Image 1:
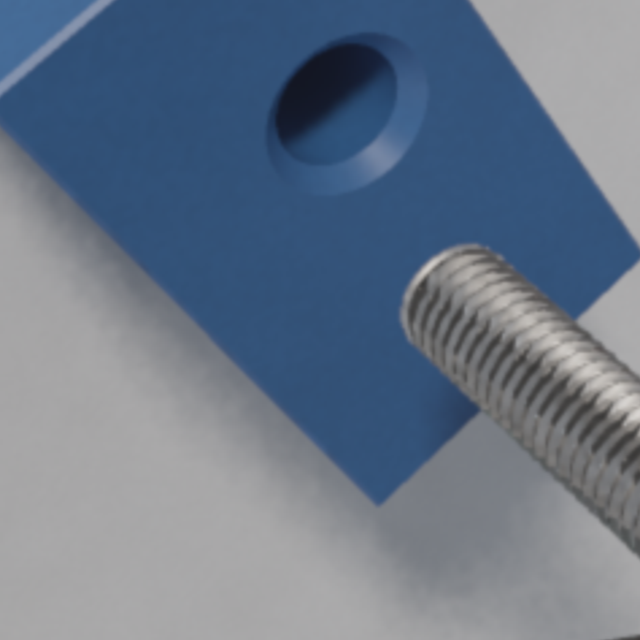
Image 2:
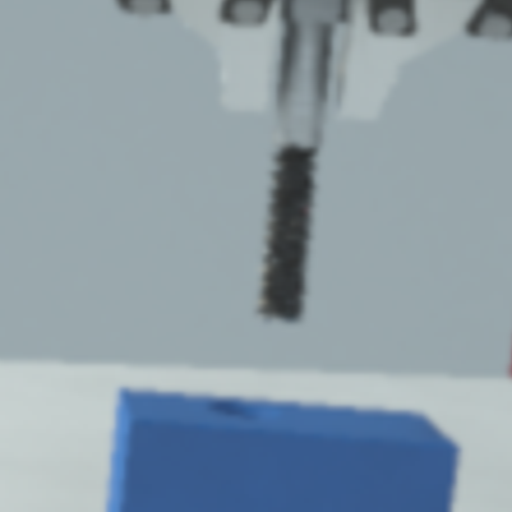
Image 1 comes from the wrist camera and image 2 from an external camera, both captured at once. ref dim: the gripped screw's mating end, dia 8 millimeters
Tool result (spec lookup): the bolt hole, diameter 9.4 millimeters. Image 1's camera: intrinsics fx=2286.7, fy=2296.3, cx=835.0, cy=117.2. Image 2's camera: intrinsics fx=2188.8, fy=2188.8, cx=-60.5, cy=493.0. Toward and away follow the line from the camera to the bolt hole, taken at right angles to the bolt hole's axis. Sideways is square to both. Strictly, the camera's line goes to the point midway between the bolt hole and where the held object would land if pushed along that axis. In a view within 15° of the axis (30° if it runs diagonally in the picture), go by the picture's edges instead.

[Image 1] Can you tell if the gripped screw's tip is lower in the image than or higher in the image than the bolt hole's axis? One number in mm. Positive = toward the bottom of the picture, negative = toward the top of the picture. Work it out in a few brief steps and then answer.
Tip at [451, 295], bolt hole at [348, 115]
Gap along the axis ≈ 15.8 mm
Pushed straight in, it lands at [331, 181]
Its miss has a component of 60.7 px toward the bottom of the picture
Scale that way ≈ 14.76 px/mm
Offset = 60.7 / 14.76 = 4.1 mm
Answer: 4.1
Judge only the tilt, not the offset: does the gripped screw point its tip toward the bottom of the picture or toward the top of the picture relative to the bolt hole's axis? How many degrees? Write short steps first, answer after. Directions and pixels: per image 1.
Tip at [451, 295]
20 mm back along its center line: [630, 457]
If it were straight, that would be at [628, 463]
The difference has a component of 6.0 px toward the top of the picture
At about 17.2 px/mm, that's 6.0 / 17.2 = 0.3 mm
Its back end leans asin(0.3 / 20) = 1° that way, so its tip points toward the bottom of the picture
Answer: Down, 1 degree
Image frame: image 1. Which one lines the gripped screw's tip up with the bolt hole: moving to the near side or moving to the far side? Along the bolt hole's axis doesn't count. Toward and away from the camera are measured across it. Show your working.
Image 1: tip at [451, 295], bolt hole at [348, 115]
Image 2: tip at [279, 318], bolt hole at [244, 409]
Let g be the gap along the axis, d the offset away from image 1's camera, and s the offset downward in image 1
s ≈ 4.1 mm
In image 1 it looks 12.6 mm out along the axis: 0.66 g + 0.75 d - 0.01 s = 12.6
In image 2 it looks 15.0 mm out along the axis: 0.98 g + 0.04 d - 0.17 s = 15.0
Solving: g = 15.9 mm, d = 2.9 mm
Answer: Near side
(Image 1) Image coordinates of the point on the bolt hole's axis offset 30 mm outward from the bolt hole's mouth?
[596, 338]
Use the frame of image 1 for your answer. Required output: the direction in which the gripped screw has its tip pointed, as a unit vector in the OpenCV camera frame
[-0.64, -0.43, 0.64]
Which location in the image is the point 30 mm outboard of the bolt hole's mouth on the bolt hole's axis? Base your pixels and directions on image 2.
[264, 225]
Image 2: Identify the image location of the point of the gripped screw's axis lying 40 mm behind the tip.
[304, 64]
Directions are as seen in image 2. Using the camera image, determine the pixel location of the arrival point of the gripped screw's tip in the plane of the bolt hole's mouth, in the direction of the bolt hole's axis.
[268, 415]
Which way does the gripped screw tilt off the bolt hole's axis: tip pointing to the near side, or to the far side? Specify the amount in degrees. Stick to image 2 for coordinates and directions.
Near side, 1 degree
